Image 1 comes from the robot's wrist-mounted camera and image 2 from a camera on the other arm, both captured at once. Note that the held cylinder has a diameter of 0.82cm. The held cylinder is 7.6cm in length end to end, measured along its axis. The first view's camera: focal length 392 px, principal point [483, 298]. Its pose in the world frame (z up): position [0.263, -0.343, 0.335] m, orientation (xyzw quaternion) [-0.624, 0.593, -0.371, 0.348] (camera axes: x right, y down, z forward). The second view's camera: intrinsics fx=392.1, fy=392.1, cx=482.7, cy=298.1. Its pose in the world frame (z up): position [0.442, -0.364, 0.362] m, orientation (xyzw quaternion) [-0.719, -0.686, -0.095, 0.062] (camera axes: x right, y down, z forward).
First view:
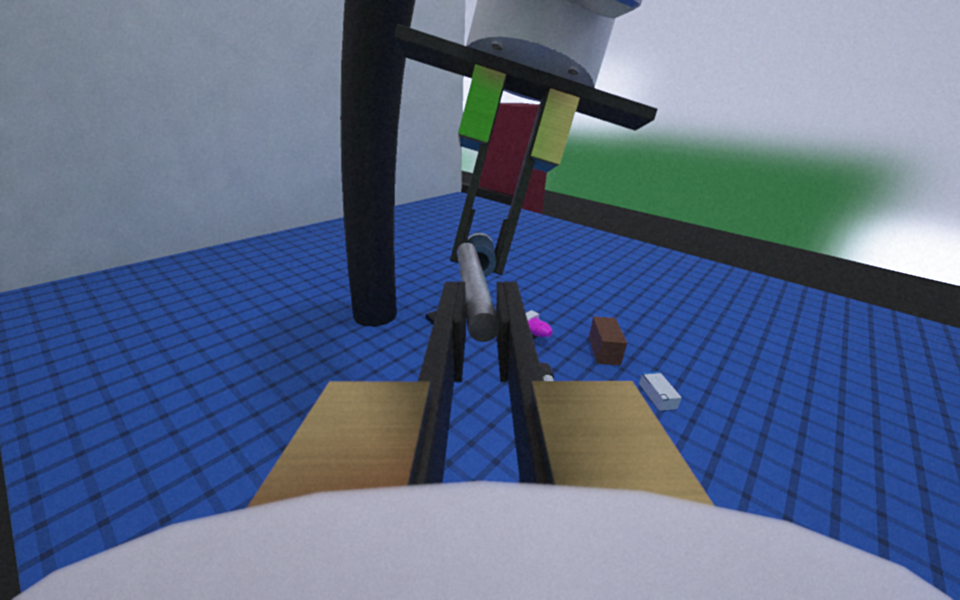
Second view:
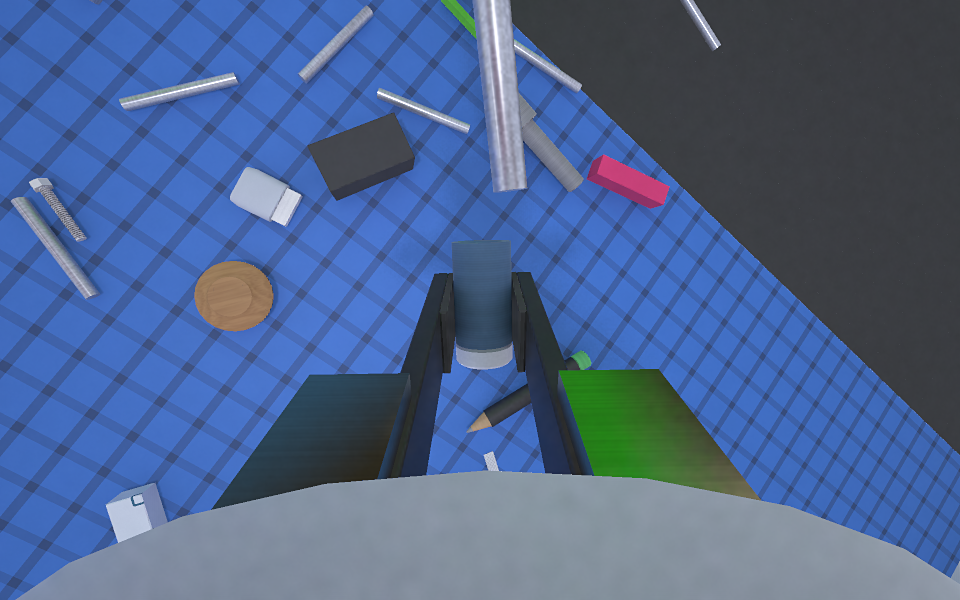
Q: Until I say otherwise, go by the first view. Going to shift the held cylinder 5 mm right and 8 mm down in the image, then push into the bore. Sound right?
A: Not yet. Swing the held cylinder's tail end 5 deg left, pivoting on its tip. Then make that move, and guide it straight in.
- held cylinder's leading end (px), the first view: [466, 252]
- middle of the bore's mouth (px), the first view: [479, 262]
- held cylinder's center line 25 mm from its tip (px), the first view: [470, 268]
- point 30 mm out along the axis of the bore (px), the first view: [478, 282]
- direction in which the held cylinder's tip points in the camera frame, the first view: [-0.10, -0.36, 0.93]
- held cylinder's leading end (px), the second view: [510, 190]
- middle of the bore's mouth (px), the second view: [481, 241]
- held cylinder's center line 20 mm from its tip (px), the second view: [501, 101]
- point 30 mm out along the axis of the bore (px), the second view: [477, 119]
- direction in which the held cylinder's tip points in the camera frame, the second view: [0.12, 0.97, 0.21]
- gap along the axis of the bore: 12 mm
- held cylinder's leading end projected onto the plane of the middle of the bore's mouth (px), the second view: [510, 242]
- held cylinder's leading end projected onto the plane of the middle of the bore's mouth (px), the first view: [467, 245]
